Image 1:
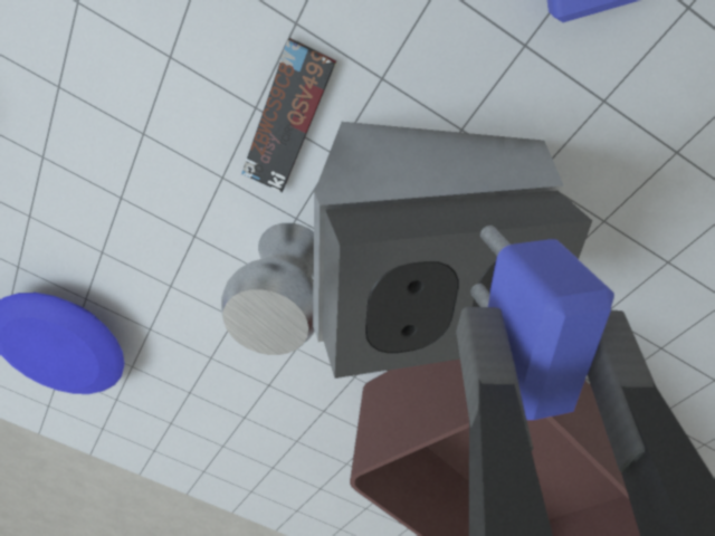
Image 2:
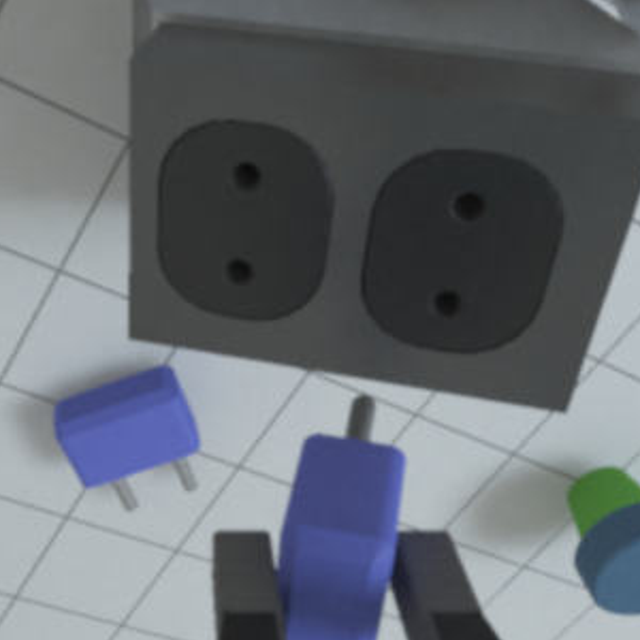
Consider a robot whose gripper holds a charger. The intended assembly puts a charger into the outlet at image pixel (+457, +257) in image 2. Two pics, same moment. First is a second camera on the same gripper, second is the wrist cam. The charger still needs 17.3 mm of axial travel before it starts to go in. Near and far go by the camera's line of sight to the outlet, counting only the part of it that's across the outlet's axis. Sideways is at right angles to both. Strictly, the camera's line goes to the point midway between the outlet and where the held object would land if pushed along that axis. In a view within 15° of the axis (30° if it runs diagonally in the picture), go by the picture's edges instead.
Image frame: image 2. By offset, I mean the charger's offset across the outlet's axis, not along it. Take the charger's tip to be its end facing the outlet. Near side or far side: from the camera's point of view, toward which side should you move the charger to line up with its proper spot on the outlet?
Near side

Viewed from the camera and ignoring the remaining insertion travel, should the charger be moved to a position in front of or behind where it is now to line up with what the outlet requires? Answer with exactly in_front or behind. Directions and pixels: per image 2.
in_front

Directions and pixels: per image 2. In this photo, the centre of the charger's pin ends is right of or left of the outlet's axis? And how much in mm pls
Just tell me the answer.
left, 13 mm

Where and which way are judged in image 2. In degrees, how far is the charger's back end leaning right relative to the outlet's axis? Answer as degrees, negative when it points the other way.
0

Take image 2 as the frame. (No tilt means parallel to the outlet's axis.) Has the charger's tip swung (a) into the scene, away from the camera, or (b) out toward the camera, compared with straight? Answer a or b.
b

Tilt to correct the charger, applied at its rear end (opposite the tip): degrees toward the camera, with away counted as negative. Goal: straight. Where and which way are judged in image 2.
2°

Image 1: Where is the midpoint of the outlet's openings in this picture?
(411, 309)

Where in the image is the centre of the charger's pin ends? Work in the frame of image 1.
(481, 261)

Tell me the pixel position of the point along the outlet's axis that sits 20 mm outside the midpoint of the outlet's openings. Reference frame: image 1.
(433, 352)

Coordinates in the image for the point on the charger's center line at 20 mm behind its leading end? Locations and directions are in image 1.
(517, 304)

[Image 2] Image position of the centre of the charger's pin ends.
(358, 444)

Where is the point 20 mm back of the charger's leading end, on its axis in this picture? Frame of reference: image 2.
(343, 522)

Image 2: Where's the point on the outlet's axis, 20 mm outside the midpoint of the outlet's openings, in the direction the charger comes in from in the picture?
(452, 318)

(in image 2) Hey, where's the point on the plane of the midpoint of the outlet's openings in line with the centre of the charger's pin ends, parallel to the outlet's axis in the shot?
(368, 388)

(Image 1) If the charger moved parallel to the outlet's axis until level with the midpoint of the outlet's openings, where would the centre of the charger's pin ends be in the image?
(457, 228)
